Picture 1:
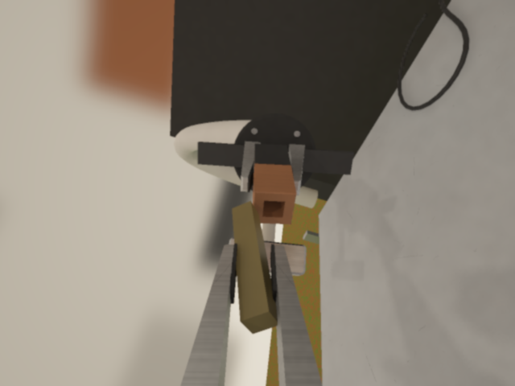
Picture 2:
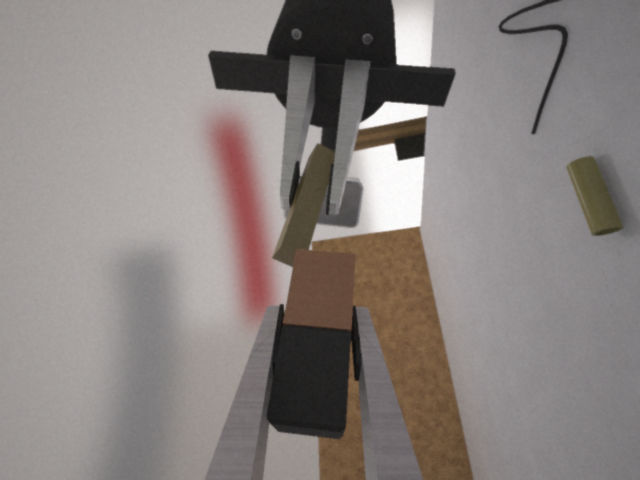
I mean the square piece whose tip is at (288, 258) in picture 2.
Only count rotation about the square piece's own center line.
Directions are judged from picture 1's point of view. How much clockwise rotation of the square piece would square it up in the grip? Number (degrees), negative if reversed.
24
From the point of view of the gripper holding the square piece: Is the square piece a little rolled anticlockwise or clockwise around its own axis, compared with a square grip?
anticlockwise
